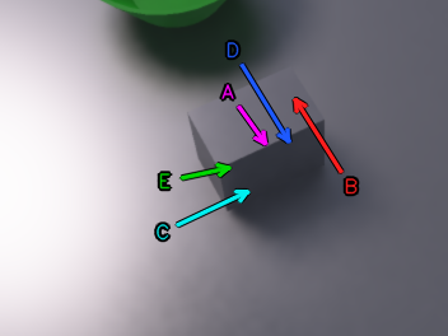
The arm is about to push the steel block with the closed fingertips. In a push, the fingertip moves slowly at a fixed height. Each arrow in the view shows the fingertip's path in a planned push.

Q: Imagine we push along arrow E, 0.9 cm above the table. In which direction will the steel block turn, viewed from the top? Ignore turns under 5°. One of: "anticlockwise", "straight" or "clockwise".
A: straight
